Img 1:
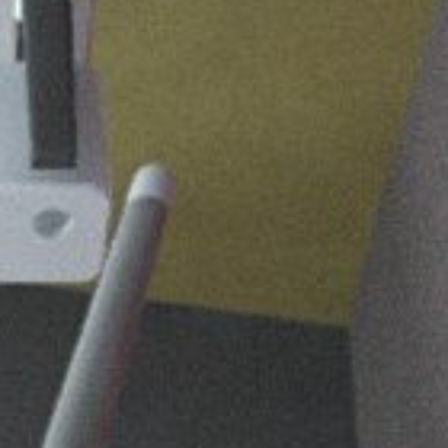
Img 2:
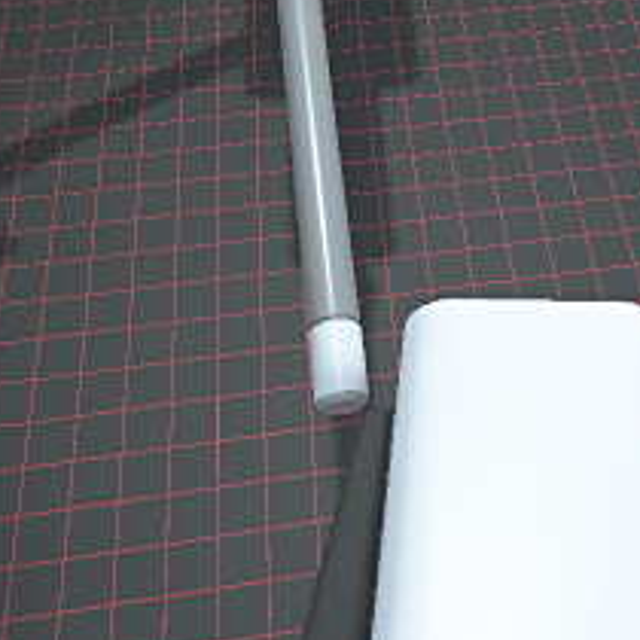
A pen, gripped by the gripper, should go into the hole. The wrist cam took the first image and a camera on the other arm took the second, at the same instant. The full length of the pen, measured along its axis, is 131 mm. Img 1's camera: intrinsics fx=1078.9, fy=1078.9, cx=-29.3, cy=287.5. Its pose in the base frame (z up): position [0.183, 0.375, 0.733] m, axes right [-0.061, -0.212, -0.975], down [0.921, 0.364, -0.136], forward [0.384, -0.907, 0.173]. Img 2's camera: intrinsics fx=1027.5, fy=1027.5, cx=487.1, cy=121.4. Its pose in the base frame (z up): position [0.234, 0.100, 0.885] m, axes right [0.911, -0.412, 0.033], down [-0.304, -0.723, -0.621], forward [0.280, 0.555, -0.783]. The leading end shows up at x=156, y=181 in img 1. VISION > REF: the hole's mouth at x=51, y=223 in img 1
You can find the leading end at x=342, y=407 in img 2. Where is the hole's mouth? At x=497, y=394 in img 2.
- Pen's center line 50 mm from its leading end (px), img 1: x=110, y=328
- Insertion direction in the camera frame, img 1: [0.01, -0.74, 0.67]
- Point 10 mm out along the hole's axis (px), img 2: x=498, y=332
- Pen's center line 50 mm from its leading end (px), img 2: x=313, y=133
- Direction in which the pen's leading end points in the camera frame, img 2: [0.18, 0.81, -0.55]
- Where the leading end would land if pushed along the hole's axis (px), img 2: x=332, y=473
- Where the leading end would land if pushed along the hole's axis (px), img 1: x=151, y=145
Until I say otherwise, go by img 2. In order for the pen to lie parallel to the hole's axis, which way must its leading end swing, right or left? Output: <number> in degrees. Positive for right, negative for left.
-13
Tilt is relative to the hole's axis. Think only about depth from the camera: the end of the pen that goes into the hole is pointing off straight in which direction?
Away from the camera
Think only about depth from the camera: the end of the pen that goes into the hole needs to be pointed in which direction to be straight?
Toward the camera
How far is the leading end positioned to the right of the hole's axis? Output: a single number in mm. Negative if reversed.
-21
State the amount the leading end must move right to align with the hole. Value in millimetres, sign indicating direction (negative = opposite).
+21
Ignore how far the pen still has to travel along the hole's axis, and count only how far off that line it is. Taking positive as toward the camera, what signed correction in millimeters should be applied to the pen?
+22 mm
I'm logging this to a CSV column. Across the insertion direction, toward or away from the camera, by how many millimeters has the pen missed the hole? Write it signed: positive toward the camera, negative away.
-22
